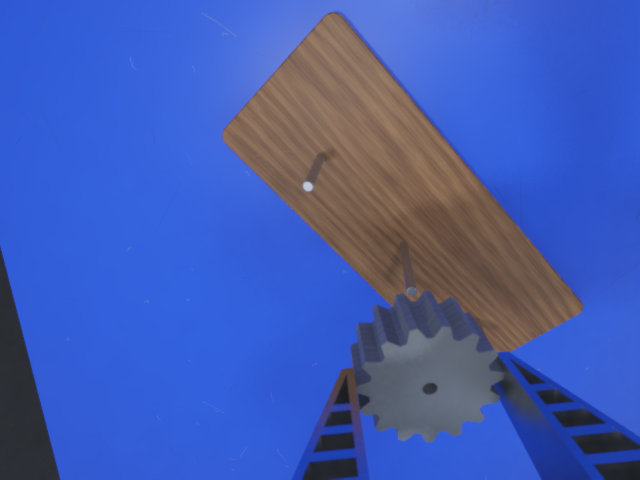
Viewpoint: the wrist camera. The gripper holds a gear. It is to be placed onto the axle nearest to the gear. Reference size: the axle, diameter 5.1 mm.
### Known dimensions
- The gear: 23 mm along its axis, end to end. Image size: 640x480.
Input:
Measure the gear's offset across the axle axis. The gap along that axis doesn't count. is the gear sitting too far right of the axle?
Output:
no

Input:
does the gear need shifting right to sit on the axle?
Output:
yes

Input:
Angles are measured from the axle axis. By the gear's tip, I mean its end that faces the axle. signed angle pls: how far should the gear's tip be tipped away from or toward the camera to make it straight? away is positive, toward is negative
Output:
-2°

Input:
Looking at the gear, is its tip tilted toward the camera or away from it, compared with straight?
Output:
away

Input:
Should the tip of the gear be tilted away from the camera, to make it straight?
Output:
No

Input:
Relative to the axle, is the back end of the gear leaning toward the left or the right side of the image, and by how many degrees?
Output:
Toward the right side, 8 degrees

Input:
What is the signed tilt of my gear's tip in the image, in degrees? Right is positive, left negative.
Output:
-8°
